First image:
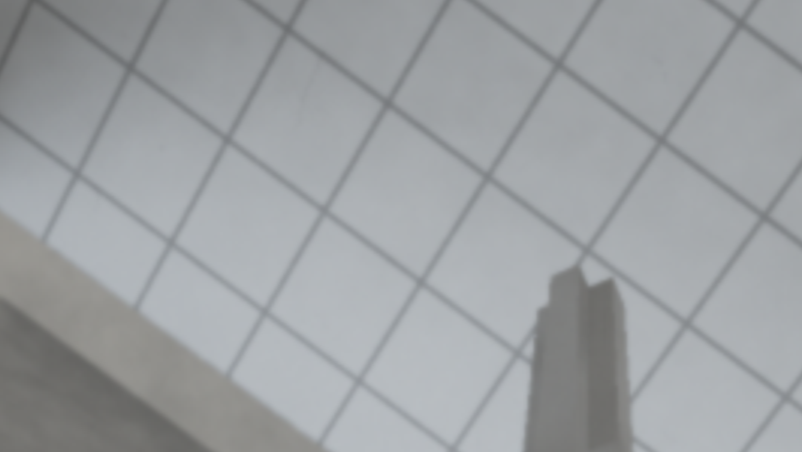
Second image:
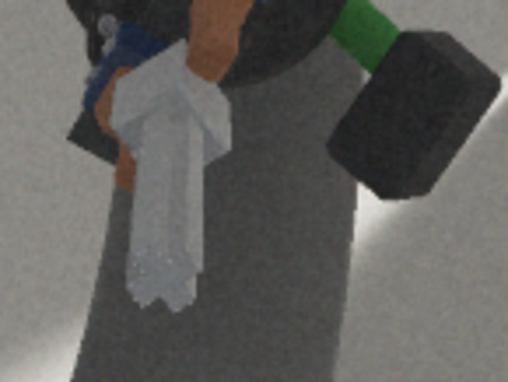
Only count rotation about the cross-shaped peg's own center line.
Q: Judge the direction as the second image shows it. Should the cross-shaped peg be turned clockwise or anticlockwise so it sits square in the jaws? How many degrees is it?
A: 26 deg anticlockwise
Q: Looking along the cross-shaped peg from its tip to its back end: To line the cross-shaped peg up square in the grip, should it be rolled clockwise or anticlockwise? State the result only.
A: Anticlockwise
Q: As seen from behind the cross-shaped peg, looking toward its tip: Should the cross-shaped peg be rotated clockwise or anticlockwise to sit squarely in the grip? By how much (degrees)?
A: 26 deg clockwise
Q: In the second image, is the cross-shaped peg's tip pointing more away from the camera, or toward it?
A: Toward
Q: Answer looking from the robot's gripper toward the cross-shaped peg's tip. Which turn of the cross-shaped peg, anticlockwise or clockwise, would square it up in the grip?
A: Clockwise
